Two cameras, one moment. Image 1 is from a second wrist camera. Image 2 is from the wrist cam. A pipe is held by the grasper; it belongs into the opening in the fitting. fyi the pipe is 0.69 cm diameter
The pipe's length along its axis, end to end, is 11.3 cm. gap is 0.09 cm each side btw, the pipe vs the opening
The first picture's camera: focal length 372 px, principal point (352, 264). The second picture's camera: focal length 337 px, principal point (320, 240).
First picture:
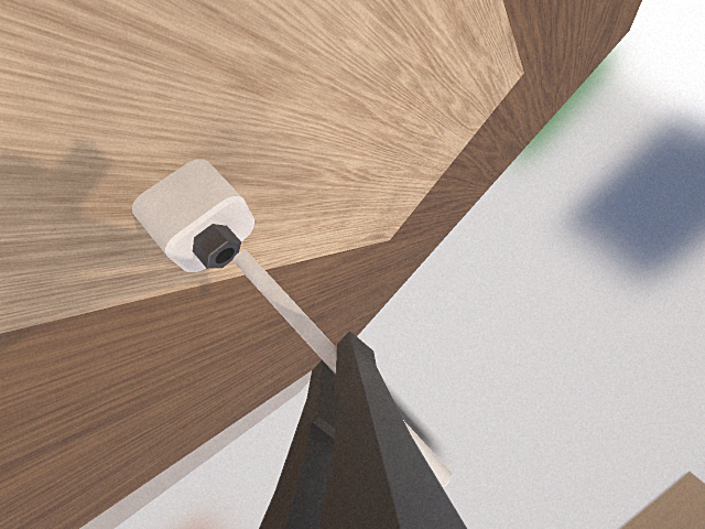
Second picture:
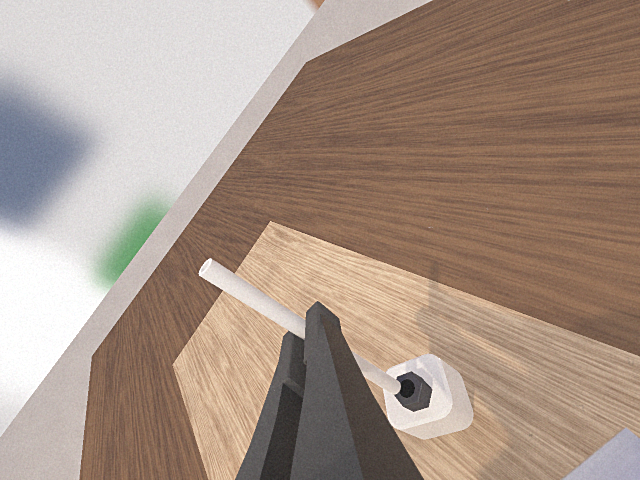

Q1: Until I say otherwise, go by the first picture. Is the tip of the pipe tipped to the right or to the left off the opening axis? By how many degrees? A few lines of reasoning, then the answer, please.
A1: Tip at (240, 256)
50 mm back along its center line: (323, 347)
If it were straight, that would be at (321, 348)
The difference has a component of 2.6 px to the right
At about 2.72 px/mm, that's 2.6 / 2.72 = 1.0 mm
Its tail end leans asin(1.0 / 50) = 1° that way, so its tip points to the left
Answer: Left, 1 deg
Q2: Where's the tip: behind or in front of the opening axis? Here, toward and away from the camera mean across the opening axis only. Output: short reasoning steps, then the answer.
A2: The first picture: tip at (240, 256), opening at (224, 255)
The second picture: tip at (394, 387), opening at (406, 388)
Let g be the gap along the axis, d the offset away from the first picture's camera, and s the offset to the right in the first picture
s ≈ 4.4 mm
In the first picture it looks 3.8 mm out along the axis: 0.88 g + 0.48 d - 0.01 s = 3.8
In the second picture it looks 2.3 mm across the axis (down is positive): -0.74 d + 0.67 s = 2.3
Solving: g = 3.9 mm, d = 0.9 mm
Answer: Behind
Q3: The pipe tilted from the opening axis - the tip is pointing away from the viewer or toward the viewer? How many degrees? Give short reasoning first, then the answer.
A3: If it were straight, the pipe would be seen about 63° from end-on
It's seen about 67° from end-on
Its tail end leans 67 - 63 = 4° away from the viewer, so its tip points toward the viewer
Answer: Toward, 4 deg
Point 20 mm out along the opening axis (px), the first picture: (255, 290)
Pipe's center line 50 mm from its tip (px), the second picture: (327, 344)
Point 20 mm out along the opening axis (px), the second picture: (384, 376)
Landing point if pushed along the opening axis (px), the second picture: (399, 389)
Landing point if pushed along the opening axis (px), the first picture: (234, 249)
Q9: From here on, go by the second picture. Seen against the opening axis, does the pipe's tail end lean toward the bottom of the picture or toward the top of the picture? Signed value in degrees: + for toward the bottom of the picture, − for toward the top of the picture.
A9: -3
